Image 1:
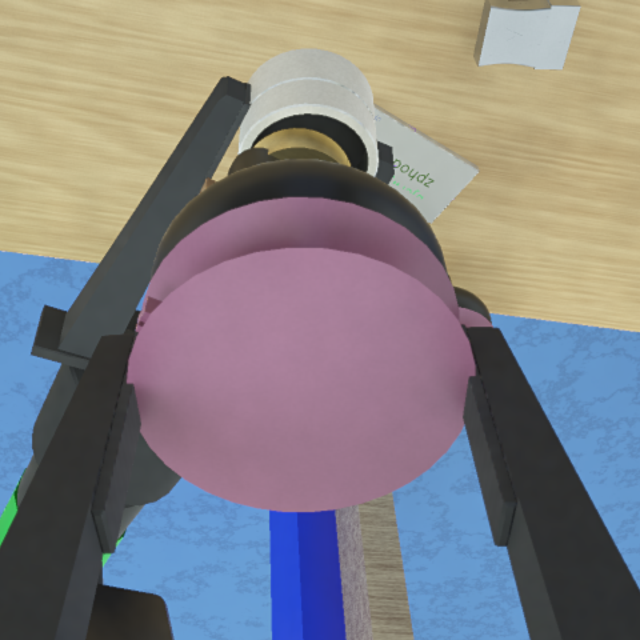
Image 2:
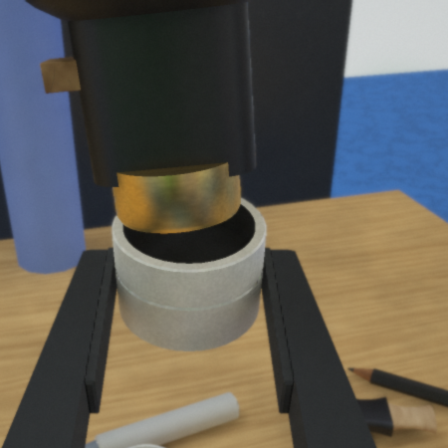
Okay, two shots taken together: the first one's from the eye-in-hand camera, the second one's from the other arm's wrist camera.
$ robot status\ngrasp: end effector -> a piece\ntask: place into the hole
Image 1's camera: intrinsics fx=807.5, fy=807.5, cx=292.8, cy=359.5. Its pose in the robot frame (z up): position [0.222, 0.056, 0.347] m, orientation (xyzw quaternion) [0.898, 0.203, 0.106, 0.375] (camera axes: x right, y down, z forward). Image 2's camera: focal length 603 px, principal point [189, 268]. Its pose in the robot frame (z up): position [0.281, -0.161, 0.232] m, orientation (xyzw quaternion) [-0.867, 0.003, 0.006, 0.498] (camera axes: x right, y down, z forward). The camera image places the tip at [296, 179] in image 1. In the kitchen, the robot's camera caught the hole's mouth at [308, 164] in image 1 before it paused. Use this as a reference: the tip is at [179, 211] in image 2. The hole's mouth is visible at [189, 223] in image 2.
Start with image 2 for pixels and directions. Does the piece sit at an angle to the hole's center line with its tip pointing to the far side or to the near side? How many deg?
Near side, 13 degrees

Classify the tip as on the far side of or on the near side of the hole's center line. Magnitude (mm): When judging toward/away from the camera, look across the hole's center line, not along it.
Near side, 1.9 mm

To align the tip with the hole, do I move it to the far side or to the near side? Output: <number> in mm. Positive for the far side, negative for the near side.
1.9

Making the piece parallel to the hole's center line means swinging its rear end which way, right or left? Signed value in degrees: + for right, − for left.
5

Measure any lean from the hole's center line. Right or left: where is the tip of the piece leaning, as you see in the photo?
right
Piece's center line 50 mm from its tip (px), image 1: [299, 292]
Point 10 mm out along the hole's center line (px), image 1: [308, 191]
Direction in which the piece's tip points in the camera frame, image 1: [-0.01, -0.62, 0.78]
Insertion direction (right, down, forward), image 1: [0.01, -0.80, 0.61]
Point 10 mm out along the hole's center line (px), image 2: [189, 185]
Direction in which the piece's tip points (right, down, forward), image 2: [0.10, 0.91, 0.41]
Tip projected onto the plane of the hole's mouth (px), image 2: [179, 228]
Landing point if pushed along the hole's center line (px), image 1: [296, 167]
